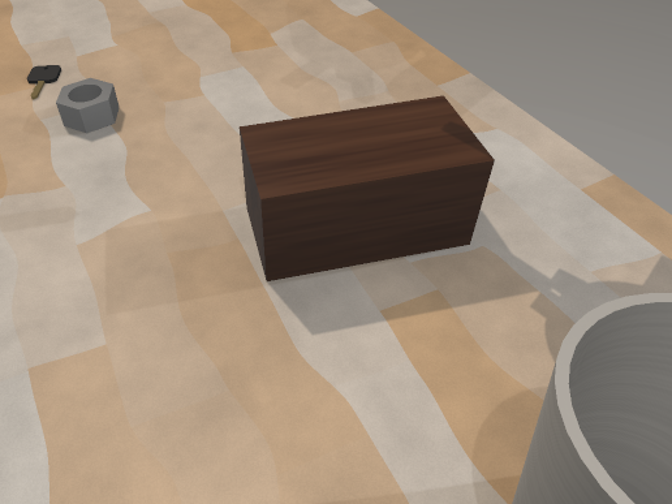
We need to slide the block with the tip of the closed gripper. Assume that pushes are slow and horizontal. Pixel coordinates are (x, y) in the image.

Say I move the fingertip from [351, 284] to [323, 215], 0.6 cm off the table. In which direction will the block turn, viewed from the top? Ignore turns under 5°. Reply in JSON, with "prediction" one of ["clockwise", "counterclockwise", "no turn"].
{"prediction": "clockwise"}
